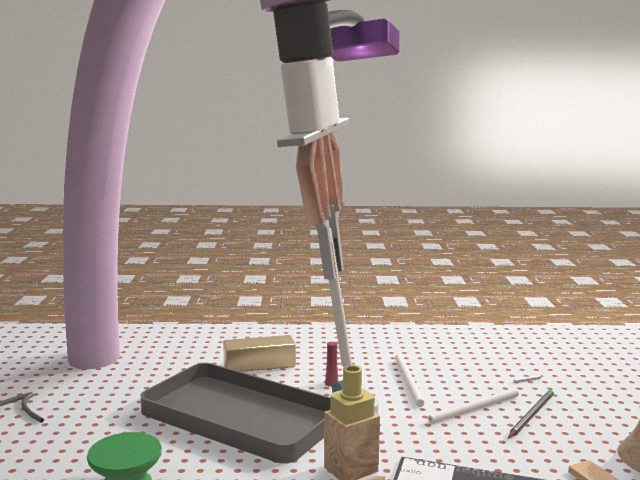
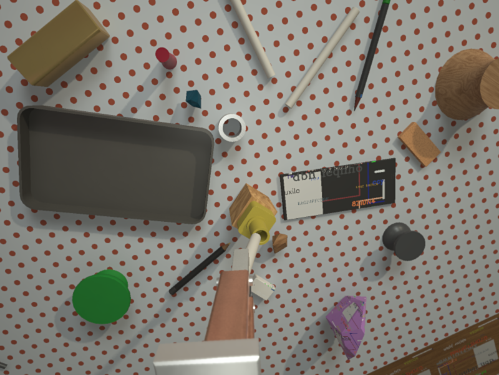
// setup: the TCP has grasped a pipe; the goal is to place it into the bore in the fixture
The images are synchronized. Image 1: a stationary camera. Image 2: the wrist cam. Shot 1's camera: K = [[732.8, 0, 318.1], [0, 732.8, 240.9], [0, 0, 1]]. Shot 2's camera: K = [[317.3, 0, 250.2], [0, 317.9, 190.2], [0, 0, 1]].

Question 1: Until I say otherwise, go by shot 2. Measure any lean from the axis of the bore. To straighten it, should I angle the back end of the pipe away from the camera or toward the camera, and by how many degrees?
Away from the camera, 12 degrees
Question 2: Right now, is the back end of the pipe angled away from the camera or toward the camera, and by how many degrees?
Toward the camera, 12 degrees
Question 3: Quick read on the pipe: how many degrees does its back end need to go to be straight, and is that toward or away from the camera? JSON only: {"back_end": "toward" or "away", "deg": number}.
{"back_end": "away", "deg": 12}
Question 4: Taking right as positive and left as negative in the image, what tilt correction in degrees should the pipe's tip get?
-10°
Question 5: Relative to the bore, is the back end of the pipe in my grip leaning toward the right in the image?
No
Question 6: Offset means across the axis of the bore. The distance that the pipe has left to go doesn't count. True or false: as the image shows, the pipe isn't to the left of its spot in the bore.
False
